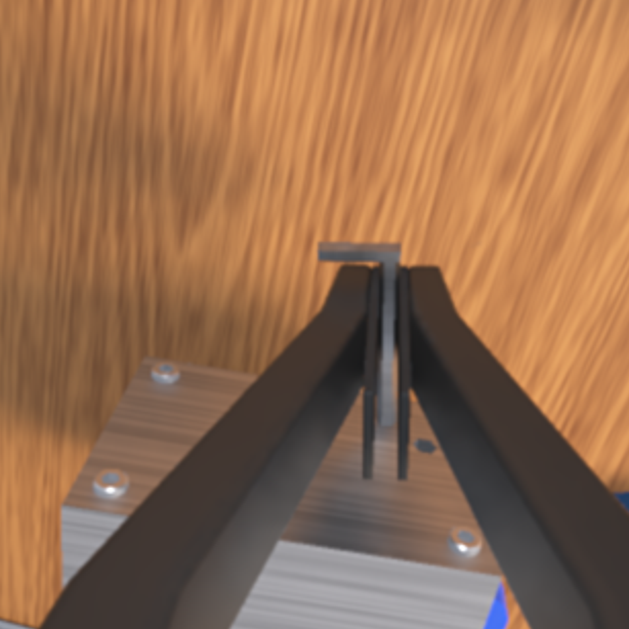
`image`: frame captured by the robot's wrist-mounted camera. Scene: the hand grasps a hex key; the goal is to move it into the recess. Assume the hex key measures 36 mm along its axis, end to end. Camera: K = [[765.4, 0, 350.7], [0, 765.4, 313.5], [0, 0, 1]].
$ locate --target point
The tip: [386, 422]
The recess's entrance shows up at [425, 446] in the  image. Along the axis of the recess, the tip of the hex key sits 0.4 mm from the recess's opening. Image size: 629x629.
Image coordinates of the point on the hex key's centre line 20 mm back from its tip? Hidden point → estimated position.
[388, 328]

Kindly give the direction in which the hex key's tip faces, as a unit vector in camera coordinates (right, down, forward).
[0.00, 0.88, 0.47]

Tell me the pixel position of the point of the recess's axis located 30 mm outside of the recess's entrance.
[463, 302]

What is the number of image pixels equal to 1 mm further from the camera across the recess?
3.3

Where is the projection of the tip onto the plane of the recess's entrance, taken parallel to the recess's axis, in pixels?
[385, 423]

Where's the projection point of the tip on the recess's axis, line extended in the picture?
[425, 444]

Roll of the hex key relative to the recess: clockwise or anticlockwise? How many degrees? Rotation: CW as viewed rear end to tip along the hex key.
Hard to tell from this view: probably between 6.0° clockwise and 34.0° anticlockwise. I'd look again from closer, or from another side.

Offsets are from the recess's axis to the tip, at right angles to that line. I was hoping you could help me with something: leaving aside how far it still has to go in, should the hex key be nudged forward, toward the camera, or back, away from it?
forward

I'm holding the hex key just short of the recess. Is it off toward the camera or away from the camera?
It's off away from the camera.

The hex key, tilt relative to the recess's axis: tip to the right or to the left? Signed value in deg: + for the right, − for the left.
+9.5
